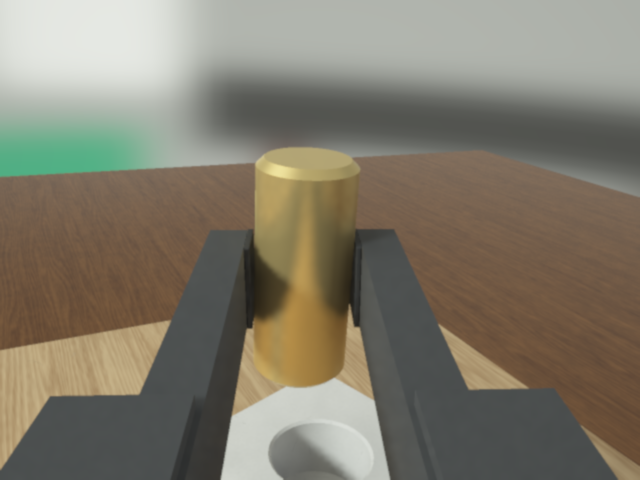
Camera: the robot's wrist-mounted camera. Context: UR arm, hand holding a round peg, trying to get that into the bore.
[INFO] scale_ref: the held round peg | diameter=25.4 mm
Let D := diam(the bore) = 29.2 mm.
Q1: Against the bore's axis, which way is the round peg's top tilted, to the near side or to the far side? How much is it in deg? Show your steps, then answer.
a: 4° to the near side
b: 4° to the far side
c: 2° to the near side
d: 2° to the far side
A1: Bottom at (298, 364)
50 mm back along its center line: (306, 193)
If it were straight, that would be at (309, 192)
The difference has a component of 1.7 px to the near side
At about 1.11 px/mm, that's 1.7 / 1.11 = 1.5 mm
Its top leans asin(1.5 / 50) = 2° that way, so its bottom points to the far side
Final answer: c

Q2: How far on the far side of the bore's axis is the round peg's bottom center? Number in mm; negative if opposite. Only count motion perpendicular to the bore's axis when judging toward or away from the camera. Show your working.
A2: Bottom at (298, 364), bore at (321, 452)
Gap along the axis ≈ 27.5 mm
Pushed straight in, it lands at (294, 444)
Its miss has a component of 6.4 px to the far side
Scale that way ≈ 2.33 px/mm
Offset = 6.4 / 2.33 = 2.7 mm
Final answer: 2.7

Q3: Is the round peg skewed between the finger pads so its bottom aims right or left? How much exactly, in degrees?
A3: Left, 3°

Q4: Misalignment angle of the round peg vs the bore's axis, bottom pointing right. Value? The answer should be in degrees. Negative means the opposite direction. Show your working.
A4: Bottom at (298, 364)
50 mm back along its center line: (306, 193)
If it were straight, that would be at (309, 192)
The difference has a component of 1.9 px left
At about 4.03 px/mm, that's 1.9 / 4.03 = 0.5 mm
Its top leans asin(0.5 / 50) = 1° that way, so its bottom points right
Final answer: 1
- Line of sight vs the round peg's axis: 56°
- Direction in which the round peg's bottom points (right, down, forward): [-0.05, 0.92, 0.38]
